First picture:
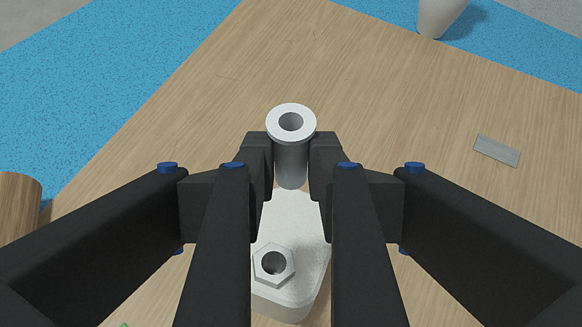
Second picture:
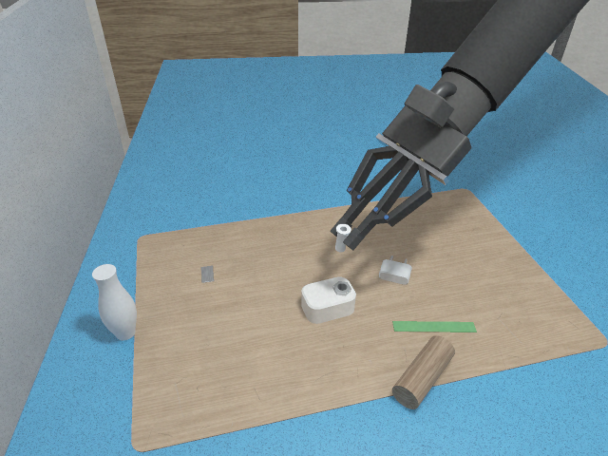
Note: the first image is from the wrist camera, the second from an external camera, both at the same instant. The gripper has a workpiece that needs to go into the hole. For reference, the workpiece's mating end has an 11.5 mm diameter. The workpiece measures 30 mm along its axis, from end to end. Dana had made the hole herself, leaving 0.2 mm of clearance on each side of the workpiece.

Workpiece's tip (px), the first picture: x=290, y=176
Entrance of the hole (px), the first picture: x=273, y=262
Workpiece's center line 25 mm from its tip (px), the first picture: x=290, y=131
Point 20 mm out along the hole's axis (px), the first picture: x=277, y=244
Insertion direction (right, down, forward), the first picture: [-0.10, 0.57, 0.81]
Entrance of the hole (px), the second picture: x=342, y=286
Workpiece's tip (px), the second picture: x=340, y=248
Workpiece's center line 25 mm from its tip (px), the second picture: x=343, y=232
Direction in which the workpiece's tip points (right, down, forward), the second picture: [-0.06, 0.72, 0.69]
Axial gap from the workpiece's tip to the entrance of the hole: 63.6 mm
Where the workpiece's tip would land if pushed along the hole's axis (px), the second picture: x=337, y=288
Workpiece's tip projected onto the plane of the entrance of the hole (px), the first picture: x=277, y=250
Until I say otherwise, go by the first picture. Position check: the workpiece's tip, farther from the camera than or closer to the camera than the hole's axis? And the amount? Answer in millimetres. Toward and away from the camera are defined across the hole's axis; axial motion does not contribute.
Farther, 6.6 mm
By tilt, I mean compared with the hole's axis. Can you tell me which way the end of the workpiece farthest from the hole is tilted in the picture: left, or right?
Left
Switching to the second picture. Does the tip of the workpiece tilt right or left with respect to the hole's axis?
Left
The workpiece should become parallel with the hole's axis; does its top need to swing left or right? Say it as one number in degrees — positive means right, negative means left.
-4
